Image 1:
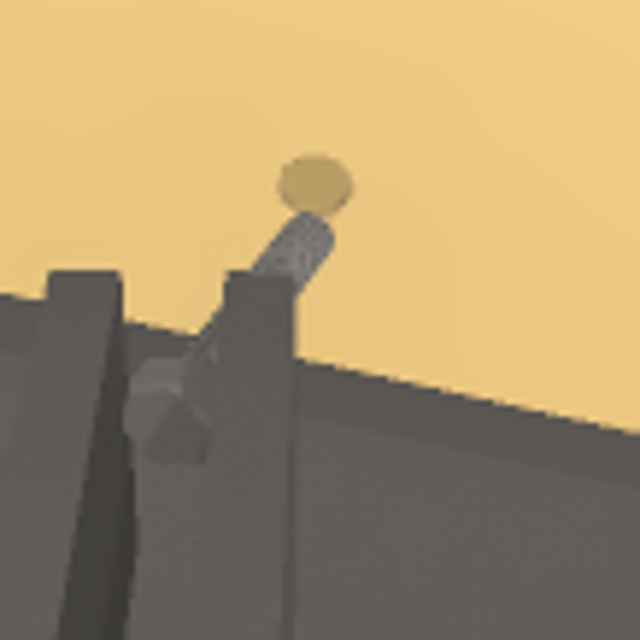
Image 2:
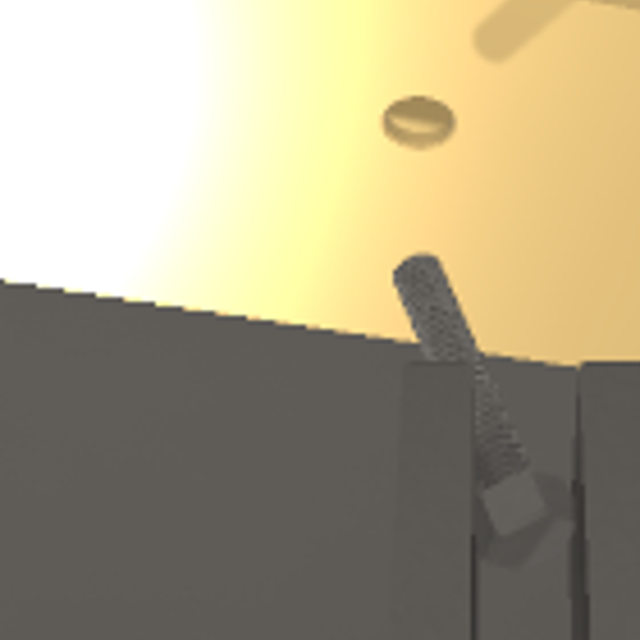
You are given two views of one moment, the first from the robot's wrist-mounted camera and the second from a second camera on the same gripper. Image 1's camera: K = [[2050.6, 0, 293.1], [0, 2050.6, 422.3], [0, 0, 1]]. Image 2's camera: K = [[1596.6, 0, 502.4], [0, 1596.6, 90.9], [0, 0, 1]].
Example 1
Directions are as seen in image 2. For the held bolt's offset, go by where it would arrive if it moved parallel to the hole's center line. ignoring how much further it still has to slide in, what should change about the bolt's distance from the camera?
make it closer
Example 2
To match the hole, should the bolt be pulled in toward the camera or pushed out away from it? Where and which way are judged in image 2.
Pulled in
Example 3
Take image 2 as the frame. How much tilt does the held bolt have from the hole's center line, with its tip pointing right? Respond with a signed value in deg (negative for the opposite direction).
-20
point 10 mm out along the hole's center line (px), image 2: (414, 215)
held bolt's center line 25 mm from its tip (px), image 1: (164, 427)
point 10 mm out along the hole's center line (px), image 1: (312, 257)
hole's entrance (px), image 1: (315, 189)
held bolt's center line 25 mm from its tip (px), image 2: (533, 542)
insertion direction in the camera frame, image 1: [0.03, -0.60, 0.80]
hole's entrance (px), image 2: (419, 123)
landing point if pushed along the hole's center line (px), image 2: (421, 153)
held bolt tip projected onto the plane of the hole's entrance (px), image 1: (314, 149)
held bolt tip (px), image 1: (310, 234)
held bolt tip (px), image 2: (415, 269)
